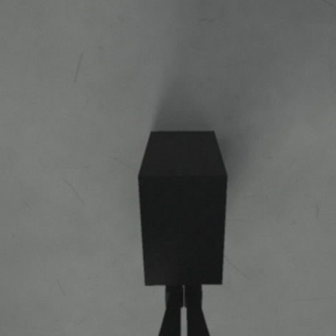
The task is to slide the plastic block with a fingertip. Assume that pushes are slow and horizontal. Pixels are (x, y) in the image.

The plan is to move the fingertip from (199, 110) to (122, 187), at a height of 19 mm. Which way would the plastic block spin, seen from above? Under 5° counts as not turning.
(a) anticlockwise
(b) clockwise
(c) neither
a
